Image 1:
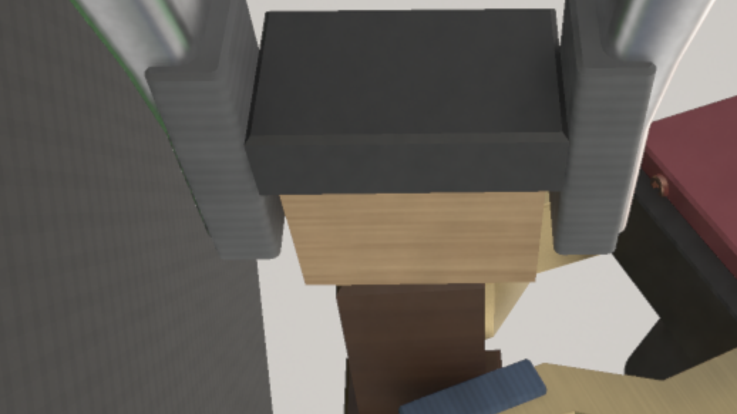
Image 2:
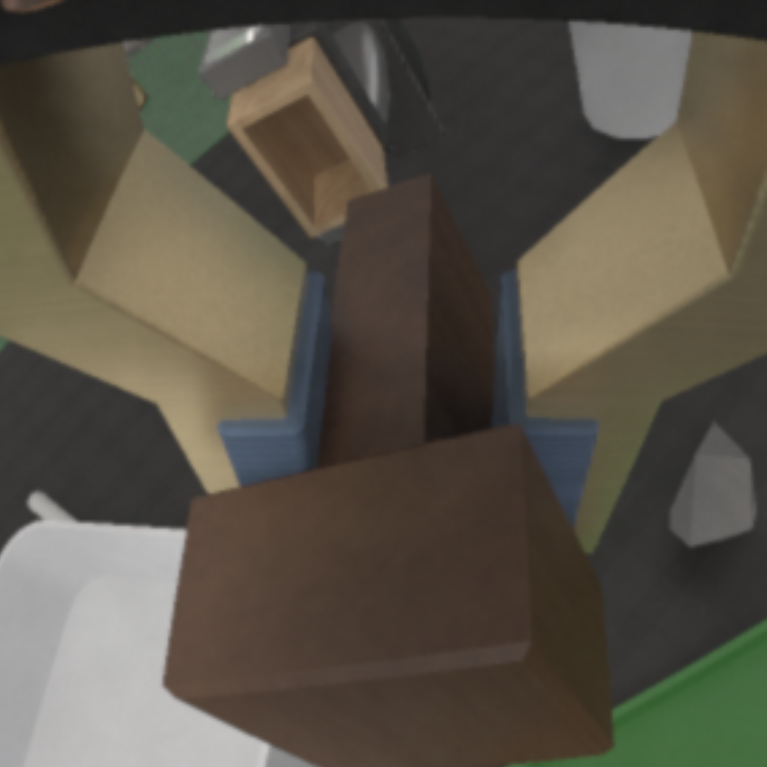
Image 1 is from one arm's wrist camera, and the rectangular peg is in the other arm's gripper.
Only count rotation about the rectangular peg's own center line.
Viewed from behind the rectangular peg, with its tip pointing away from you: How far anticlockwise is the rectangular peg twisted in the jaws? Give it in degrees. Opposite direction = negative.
21
